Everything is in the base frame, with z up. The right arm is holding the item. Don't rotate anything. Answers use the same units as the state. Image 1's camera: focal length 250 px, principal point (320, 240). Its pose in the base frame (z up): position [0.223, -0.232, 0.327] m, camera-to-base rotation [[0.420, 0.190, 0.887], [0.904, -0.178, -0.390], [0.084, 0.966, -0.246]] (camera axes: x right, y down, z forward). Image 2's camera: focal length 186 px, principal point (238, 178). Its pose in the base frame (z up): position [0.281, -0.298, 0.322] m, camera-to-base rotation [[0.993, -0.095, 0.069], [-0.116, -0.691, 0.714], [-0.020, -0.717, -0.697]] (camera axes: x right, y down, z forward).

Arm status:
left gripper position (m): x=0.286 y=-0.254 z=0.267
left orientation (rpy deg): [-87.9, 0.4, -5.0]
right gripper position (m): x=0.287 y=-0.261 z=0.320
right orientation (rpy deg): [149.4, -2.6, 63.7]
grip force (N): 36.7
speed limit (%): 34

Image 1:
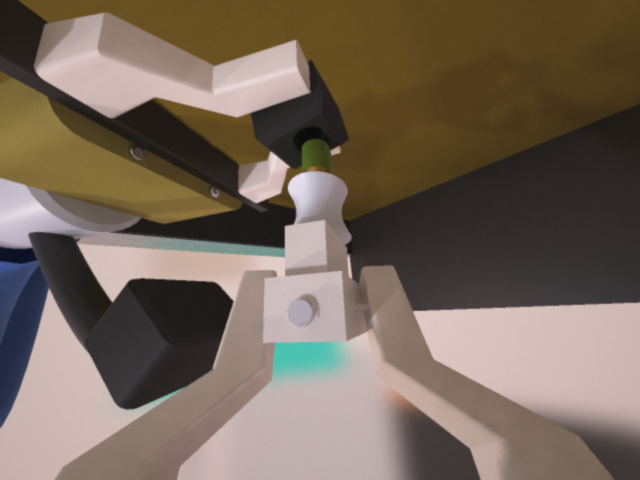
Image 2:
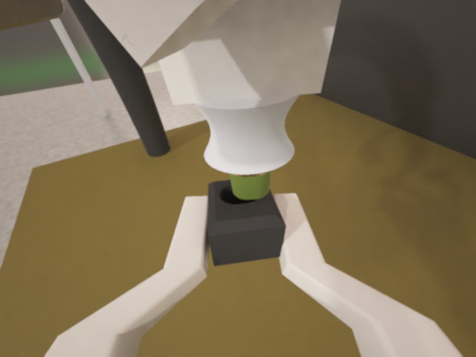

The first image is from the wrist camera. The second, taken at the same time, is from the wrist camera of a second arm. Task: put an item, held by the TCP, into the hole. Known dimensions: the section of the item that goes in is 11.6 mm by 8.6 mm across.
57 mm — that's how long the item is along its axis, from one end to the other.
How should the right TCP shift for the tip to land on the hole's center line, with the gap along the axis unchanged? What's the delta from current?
x=-0.003 y=0.000 z=0.000
